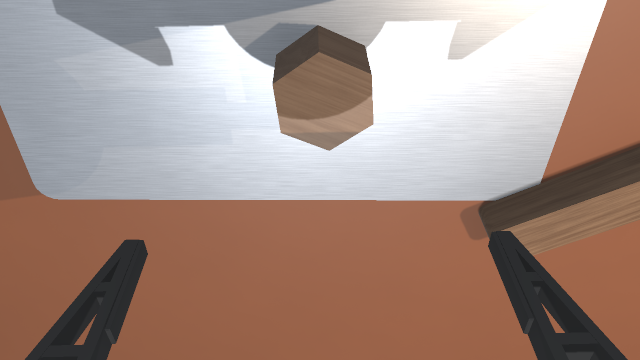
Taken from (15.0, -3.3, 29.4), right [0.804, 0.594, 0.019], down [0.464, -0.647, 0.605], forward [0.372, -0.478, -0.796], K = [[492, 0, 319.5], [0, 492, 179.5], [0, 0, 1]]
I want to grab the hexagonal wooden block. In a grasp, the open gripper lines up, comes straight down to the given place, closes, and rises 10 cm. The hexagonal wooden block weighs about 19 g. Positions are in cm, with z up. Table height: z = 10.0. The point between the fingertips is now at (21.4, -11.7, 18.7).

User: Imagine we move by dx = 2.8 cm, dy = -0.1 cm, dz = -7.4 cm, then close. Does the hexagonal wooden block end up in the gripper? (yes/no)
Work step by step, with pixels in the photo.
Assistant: Open fingertips: (246, 155) and (480, 150)
Their height above the table: 1.3 cm
Way in: clear.
Between the pads: nothing. They close 0.8 cm to the side of it.
Answer: no

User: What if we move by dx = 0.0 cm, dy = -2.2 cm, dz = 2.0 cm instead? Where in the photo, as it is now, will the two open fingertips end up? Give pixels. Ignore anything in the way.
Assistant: (96, 338) and (453, 329)

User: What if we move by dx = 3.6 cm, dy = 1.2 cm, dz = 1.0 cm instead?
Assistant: (265, 297) and (609, 289)

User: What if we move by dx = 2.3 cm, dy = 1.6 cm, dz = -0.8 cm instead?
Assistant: (242, 228) and (570, 220)

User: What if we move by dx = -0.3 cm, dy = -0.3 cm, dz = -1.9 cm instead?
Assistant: (147, 208) and (458, 201)
